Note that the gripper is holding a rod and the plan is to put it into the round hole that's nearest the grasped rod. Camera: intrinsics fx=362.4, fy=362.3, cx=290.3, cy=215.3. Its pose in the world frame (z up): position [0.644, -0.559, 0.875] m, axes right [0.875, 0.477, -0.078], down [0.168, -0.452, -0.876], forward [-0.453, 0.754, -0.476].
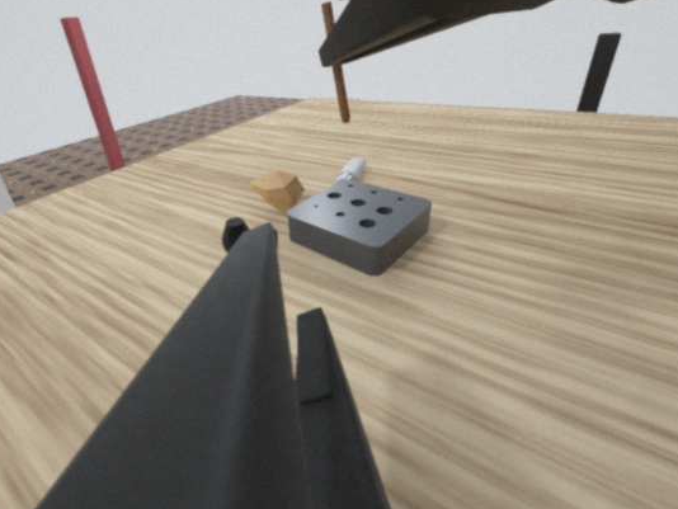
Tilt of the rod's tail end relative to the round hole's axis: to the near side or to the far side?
far side

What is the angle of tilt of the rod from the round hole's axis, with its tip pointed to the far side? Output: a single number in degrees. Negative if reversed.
-4

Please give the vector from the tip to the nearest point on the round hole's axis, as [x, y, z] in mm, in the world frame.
[-6.3, 3.6, 0.0]

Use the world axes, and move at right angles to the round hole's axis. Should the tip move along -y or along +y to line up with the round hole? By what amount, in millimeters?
4 mm +y

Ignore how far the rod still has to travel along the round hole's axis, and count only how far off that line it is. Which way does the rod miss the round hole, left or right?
right

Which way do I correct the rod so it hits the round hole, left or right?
left

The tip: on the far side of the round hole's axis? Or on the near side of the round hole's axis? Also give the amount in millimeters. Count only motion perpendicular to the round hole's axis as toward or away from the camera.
6 mm to the near side

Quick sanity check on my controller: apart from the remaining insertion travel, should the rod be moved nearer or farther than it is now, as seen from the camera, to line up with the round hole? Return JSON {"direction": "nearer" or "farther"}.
{"direction": "farther"}

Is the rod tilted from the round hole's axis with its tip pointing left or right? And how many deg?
9 degrees right

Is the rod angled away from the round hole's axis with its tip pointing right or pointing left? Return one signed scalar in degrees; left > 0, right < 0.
-9

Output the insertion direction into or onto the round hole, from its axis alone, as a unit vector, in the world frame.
[0.00, 0.00, -1.00]
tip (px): (346, 122)
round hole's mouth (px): (340, 214)
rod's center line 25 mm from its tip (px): (339, 79)
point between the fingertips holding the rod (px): (331, 57)
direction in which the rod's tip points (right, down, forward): [0.23, 0.89, 0.38]
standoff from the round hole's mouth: 66 mm
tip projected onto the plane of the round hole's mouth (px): (347, 218)
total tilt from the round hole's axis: 10 degrees
